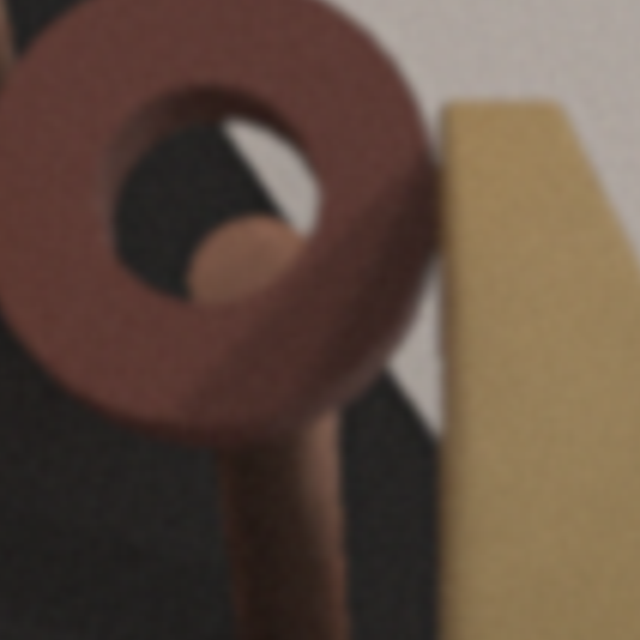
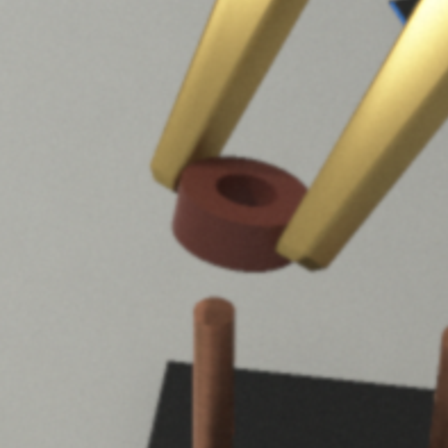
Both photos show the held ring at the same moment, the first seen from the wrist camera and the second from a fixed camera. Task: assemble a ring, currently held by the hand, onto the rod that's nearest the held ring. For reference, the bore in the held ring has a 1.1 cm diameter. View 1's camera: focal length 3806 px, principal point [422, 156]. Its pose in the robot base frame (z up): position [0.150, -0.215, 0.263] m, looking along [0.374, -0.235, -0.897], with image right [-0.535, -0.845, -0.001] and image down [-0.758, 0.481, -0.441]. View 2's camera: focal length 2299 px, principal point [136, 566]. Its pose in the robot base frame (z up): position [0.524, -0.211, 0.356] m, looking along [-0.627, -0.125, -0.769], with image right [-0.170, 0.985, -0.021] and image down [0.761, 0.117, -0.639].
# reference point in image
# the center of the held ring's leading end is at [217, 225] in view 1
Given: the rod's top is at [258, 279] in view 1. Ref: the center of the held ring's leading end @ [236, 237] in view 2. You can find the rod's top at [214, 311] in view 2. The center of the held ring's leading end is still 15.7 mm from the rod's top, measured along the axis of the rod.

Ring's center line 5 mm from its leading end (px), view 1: [211, 209]
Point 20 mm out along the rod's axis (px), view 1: [242, 118]
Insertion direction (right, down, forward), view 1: [0.00, 0.44, 0.90]
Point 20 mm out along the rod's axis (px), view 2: [214, 227]
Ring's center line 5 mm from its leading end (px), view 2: [241, 212]
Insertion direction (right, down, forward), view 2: [0.02, 0.64, 0.77]
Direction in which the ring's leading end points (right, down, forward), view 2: [-0.16, 0.77, 0.62]
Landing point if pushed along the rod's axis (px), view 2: [235, 303]
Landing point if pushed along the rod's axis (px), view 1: [231, 346]
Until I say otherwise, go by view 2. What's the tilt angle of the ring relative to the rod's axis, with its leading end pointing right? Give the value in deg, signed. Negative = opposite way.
-10.1
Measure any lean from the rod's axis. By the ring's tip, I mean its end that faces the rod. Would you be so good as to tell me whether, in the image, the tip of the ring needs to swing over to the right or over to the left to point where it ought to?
It needs to swing 10.1° over to the right.
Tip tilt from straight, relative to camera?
11.7° toward the camera.
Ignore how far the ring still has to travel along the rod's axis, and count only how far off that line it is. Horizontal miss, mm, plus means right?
3.7 mm
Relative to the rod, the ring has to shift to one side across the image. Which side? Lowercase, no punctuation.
left
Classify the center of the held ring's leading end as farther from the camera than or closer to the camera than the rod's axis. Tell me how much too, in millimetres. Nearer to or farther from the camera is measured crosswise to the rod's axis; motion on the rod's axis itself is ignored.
Farther, 2.2 mm
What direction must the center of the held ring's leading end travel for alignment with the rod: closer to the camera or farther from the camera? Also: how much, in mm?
Closer, 2.2 mm
